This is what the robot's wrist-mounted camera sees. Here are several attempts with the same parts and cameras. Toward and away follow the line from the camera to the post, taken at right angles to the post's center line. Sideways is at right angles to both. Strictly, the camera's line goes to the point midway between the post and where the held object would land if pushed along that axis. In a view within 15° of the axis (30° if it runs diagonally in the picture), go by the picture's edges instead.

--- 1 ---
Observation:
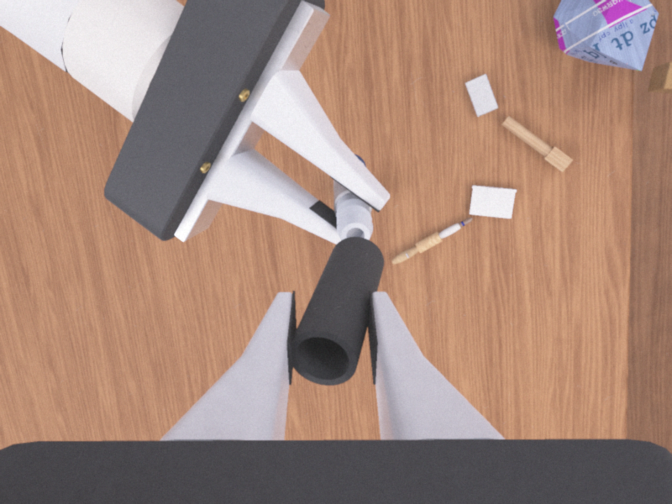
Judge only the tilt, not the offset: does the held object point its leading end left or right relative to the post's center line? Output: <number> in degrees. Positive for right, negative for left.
12.8
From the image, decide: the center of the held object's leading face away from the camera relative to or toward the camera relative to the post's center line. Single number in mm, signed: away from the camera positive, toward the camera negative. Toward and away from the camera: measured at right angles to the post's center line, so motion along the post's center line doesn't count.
0
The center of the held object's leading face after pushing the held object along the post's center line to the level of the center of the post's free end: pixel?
[355, 235]
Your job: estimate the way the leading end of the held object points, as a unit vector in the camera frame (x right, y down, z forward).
[0.22, -0.49, 0.84]

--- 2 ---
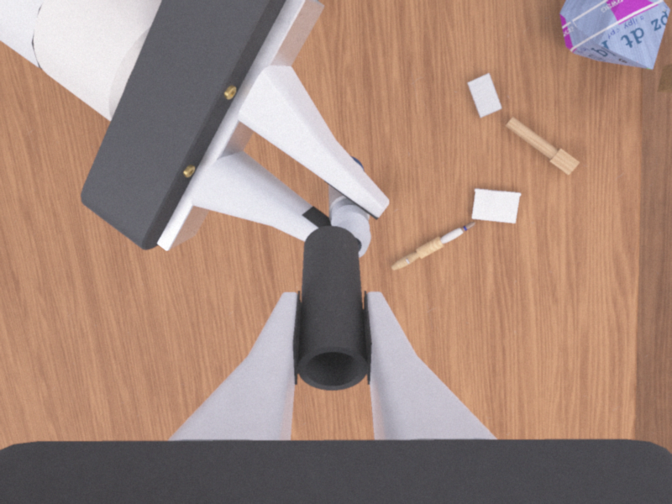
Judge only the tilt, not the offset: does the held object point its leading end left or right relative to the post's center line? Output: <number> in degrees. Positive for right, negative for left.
-0.1
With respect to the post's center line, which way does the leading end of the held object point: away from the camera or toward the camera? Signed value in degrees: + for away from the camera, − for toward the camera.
-10.2
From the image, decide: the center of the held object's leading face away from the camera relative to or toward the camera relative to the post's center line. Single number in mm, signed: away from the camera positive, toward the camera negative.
-1
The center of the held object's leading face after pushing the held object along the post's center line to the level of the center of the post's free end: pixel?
[330, 244]
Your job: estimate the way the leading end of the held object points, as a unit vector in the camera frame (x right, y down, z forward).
[-0.01, -0.64, 0.77]

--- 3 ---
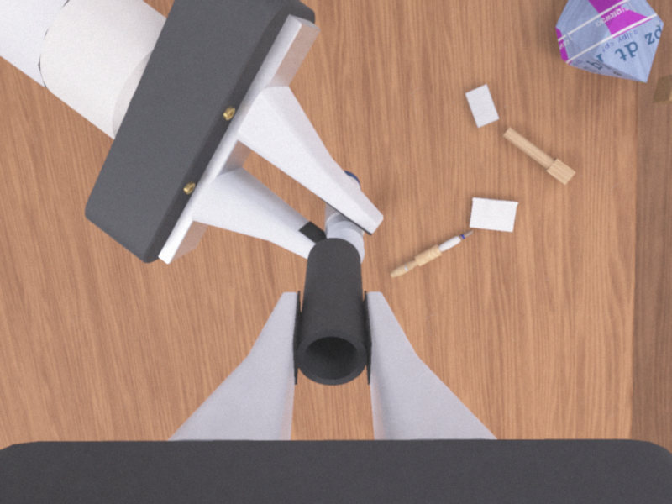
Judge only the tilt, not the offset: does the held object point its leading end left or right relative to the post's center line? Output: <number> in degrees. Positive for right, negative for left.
0.6
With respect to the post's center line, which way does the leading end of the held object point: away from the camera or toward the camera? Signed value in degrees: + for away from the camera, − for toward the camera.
0.6
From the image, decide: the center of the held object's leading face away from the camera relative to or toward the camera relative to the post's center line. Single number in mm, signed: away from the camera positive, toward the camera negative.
-3
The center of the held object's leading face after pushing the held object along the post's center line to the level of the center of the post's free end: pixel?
[334, 255]
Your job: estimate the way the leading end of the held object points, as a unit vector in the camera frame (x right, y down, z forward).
[0.01, -0.48, 0.88]

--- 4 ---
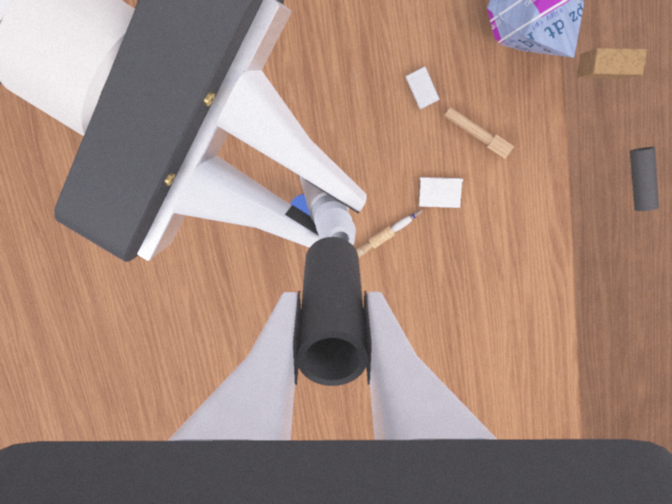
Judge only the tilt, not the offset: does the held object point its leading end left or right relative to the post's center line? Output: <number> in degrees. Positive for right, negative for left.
8.3
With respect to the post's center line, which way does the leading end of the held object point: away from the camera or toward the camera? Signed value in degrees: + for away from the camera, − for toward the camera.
2.8
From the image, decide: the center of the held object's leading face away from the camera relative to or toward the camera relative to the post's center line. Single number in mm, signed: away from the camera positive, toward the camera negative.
1
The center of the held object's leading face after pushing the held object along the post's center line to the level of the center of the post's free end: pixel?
[328, 247]
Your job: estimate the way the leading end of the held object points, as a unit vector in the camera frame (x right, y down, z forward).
[0.00, -0.50, 0.87]

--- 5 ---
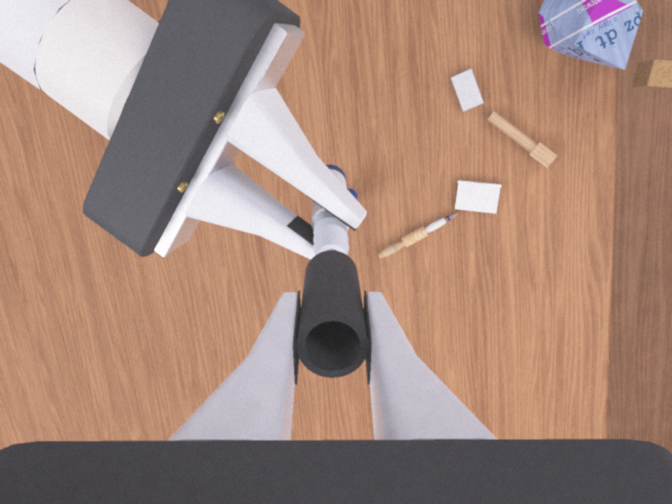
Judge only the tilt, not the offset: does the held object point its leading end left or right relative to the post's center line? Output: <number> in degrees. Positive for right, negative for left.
0.2
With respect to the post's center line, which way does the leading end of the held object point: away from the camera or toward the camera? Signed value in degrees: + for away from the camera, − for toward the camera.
13.7
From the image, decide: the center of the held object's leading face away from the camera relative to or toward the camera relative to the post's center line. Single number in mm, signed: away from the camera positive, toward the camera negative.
-3
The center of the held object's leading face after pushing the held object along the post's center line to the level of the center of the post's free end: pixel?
[330, 250]
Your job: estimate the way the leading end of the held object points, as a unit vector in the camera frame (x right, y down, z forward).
[-0.01, -0.32, 0.95]

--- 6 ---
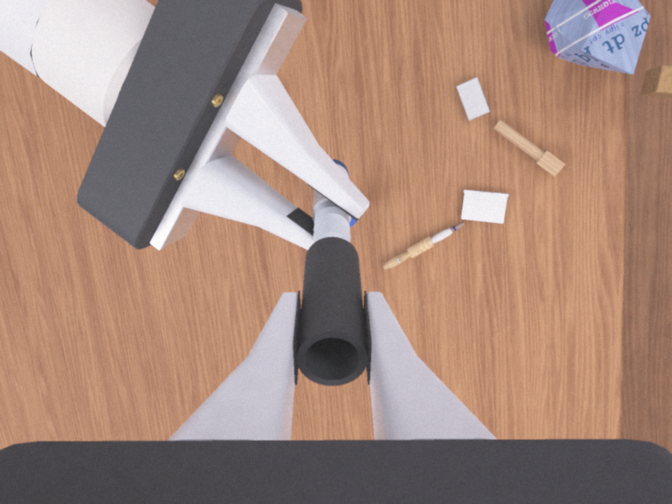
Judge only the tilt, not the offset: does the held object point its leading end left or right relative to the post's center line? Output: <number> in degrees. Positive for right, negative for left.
0.0
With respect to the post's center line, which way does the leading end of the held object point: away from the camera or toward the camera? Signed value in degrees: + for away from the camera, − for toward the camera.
0.0
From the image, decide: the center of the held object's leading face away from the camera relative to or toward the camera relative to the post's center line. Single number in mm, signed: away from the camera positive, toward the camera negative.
0
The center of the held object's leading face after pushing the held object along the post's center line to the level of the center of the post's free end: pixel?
[332, 245]
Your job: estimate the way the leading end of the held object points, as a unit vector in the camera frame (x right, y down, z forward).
[0.00, -0.50, 0.87]

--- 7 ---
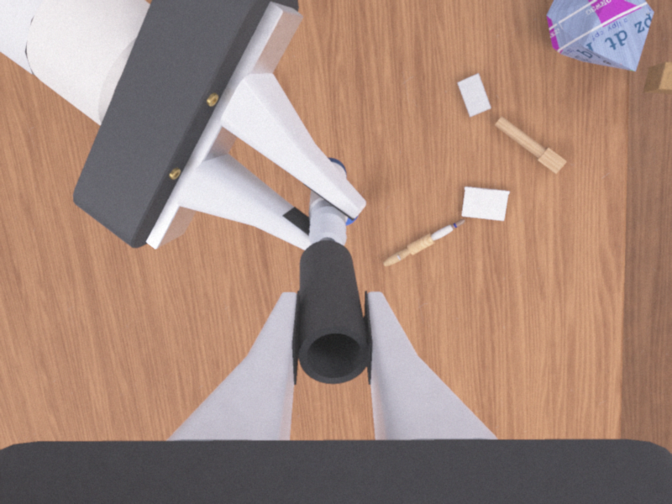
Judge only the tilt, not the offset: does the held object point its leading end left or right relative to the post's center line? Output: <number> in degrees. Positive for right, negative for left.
-3.2
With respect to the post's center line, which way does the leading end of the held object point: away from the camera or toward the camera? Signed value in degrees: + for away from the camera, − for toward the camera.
3.6
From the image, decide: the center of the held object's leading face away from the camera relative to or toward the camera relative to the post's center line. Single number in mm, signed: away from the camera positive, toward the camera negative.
2
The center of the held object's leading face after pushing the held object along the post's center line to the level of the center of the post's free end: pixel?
[326, 249]
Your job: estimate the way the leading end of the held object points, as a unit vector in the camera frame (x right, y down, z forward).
[-0.06, -0.45, 0.89]

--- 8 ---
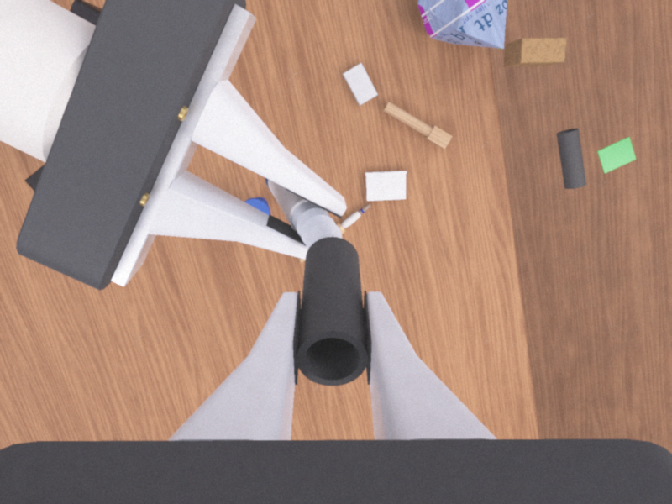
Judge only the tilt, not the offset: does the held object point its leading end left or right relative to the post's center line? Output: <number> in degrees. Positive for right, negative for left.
15.6
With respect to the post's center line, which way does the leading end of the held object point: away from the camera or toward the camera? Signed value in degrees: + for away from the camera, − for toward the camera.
9.5
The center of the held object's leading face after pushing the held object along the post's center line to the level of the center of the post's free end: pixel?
[324, 249]
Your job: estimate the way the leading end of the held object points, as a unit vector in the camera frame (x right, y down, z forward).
[0.00, -0.50, 0.87]
